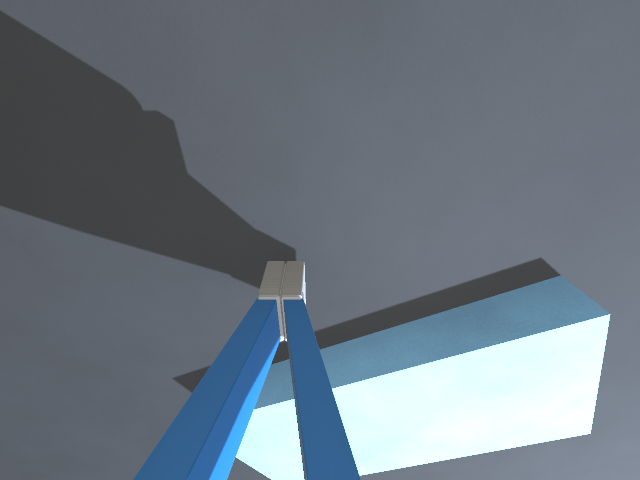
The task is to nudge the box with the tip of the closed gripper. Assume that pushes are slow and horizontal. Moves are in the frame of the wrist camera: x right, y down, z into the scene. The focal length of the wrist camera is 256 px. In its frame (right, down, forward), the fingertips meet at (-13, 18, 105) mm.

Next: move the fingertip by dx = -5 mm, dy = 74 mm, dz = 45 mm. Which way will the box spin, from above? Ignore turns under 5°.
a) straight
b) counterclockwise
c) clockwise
b

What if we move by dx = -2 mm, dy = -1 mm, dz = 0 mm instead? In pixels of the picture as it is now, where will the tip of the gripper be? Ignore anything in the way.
(282, 280)

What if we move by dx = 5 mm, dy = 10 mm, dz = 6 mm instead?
(300, 304)
